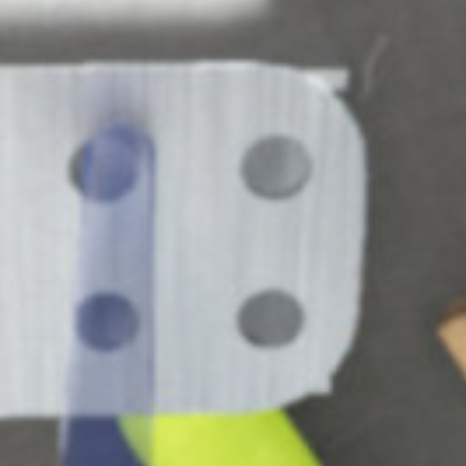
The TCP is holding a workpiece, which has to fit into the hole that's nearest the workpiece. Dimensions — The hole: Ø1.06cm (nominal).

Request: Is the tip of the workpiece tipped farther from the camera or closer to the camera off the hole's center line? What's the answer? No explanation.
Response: Closer

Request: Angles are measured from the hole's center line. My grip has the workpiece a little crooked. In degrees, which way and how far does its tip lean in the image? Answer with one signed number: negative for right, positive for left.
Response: -2°
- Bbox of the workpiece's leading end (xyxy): [90, 121, 151, 172]
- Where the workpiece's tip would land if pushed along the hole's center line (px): (120, 144)
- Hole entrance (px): (103, 170)

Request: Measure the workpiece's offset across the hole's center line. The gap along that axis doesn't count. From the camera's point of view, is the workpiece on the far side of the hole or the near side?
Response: The near side
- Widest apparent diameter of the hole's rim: 71 px
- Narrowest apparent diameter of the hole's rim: 65 px
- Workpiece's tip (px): (120, 147)
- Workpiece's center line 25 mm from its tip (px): (115, 255)
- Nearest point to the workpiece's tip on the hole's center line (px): (103, 173)
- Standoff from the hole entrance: 1.1 mm
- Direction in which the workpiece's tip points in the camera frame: [0.04, -0.54, 0.84]
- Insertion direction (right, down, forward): [0.00, -0.36, 0.93]

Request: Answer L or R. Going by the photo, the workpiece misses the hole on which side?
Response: R

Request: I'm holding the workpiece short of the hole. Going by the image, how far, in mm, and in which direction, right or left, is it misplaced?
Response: 2.6 mm, right
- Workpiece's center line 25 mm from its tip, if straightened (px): (123, 222)
